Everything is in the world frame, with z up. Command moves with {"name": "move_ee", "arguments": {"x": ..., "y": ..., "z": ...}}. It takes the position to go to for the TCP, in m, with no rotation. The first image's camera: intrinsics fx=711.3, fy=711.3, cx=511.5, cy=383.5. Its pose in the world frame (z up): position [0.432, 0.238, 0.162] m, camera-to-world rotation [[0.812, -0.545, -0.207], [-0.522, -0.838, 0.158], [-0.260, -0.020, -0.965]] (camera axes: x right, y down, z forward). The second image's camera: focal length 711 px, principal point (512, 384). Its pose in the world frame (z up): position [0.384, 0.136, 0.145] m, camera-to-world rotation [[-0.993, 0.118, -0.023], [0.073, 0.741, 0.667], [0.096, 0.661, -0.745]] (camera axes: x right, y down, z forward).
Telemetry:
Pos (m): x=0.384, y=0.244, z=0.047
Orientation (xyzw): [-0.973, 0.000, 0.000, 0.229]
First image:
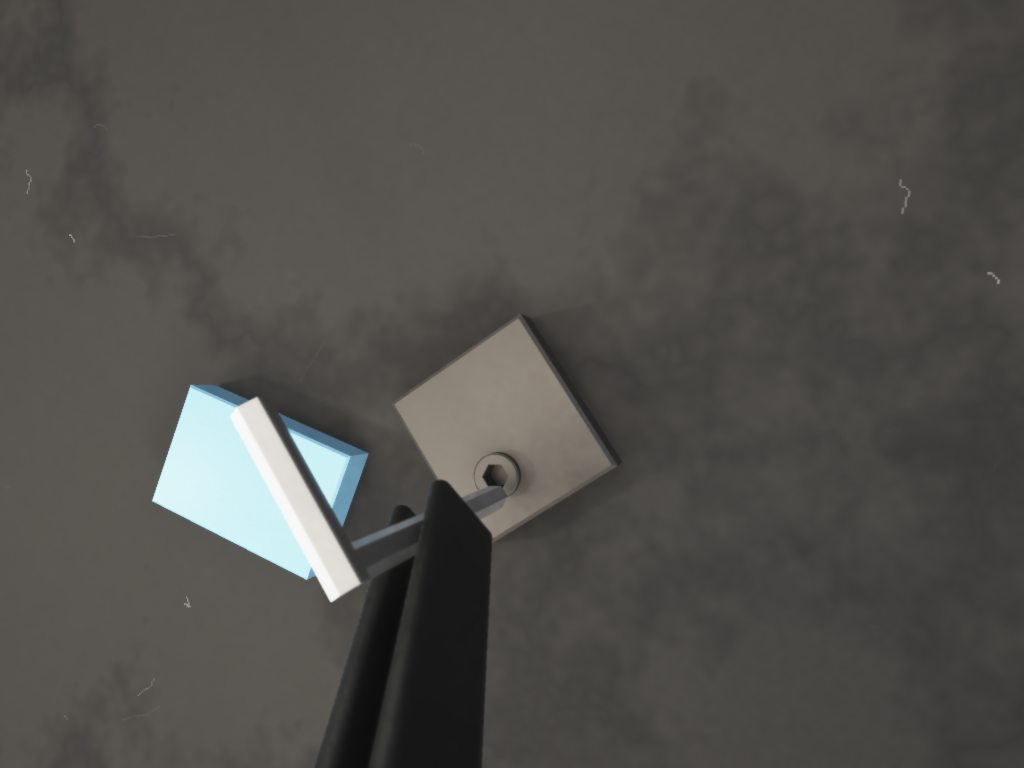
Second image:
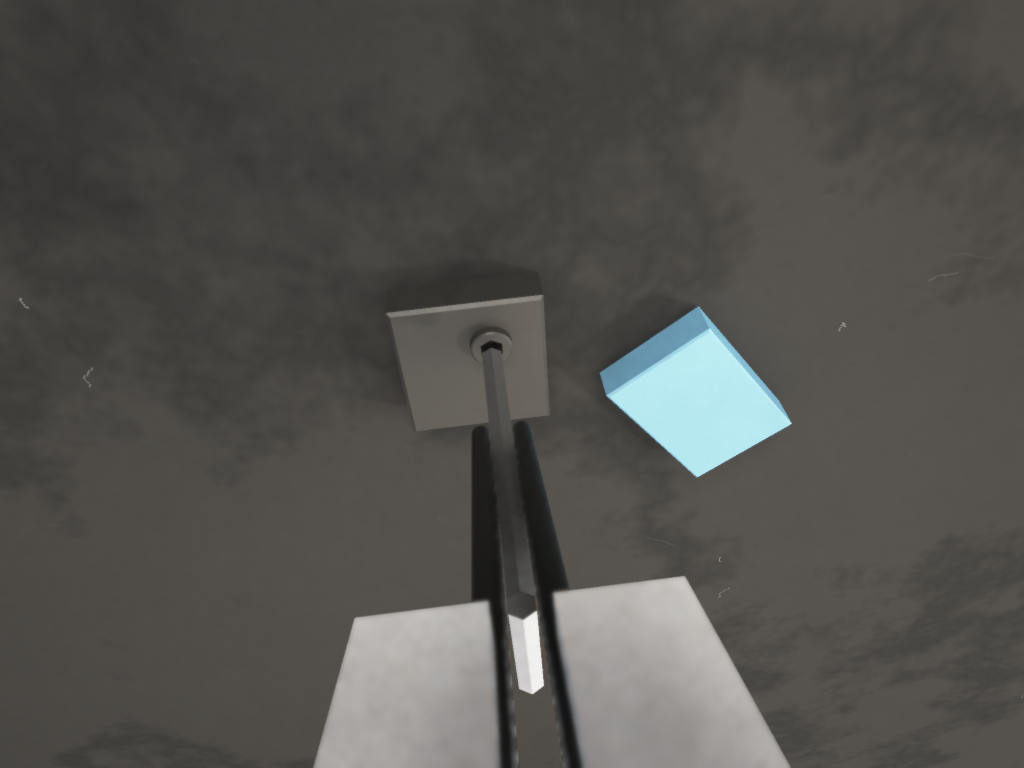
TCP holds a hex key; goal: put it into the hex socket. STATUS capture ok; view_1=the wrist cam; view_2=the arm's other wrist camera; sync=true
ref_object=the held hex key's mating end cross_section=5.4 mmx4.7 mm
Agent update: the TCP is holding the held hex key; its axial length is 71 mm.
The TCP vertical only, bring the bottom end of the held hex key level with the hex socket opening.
{"name": "move_ee", "arguments": {"x": 0.384, "y": 0.244, "z": 0.040}}
